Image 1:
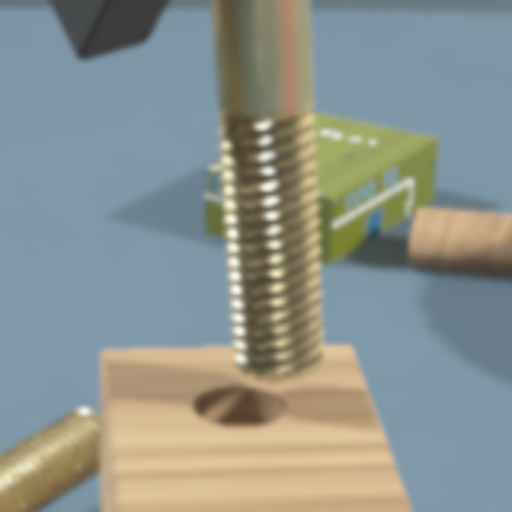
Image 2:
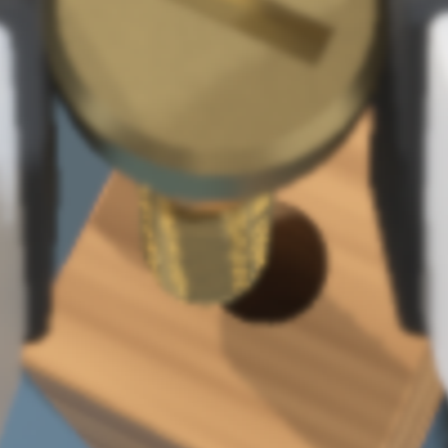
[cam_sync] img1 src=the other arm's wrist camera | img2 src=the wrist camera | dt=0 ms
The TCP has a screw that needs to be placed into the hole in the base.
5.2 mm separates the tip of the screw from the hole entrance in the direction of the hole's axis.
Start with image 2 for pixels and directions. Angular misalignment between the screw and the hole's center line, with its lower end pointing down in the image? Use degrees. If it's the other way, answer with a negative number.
-1
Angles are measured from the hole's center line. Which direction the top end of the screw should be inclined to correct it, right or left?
It should be inclined to the left.
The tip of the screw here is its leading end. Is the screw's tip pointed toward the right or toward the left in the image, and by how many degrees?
Toward the left, 6°
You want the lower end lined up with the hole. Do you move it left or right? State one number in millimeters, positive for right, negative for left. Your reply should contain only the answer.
5.6
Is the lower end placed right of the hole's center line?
No
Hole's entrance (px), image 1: (239, 406)
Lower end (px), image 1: (278, 362)
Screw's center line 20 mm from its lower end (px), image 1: (271, 219)
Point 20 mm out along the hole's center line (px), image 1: (245, 262)
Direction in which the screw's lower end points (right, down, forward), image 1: [0.10, 0.83, 0.55]
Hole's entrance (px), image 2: (265, 261)
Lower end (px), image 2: (203, 244)
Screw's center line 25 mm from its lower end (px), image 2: (206, 173)
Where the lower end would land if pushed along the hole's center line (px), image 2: (207, 258)
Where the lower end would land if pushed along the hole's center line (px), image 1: (277, 398)
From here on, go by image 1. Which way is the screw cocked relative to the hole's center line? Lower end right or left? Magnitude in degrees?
5° right
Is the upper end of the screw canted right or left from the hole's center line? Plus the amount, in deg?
5° left
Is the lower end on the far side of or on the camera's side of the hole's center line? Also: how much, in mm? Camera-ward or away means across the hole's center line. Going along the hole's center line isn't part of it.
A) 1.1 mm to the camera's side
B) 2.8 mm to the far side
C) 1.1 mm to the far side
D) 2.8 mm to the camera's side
B
